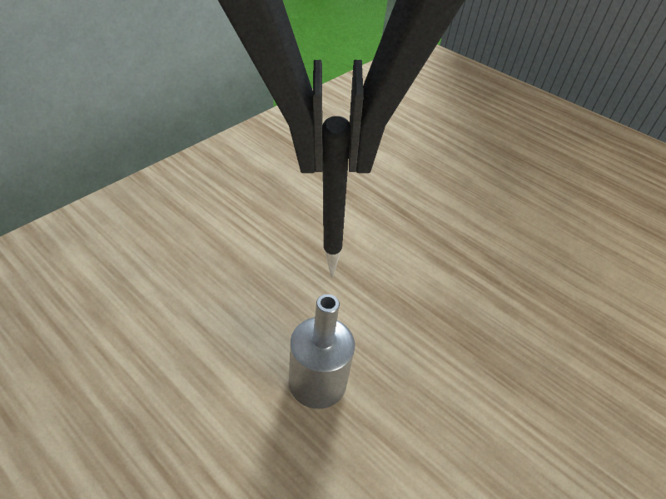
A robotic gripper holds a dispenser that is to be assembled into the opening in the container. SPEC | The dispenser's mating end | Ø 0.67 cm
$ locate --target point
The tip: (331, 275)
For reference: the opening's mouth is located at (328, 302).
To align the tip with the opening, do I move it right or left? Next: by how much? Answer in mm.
Left, 0.2 mm

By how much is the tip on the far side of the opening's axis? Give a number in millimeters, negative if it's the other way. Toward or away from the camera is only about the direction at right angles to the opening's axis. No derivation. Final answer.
-0.8

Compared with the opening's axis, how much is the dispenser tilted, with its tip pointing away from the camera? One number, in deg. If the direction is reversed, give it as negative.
19

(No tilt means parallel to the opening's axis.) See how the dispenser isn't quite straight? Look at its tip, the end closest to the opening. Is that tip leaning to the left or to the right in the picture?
Right

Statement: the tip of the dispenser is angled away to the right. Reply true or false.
true
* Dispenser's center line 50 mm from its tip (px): (333, 222)
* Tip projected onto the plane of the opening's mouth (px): (328, 304)
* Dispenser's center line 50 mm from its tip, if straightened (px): (343, 188)
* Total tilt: 19°
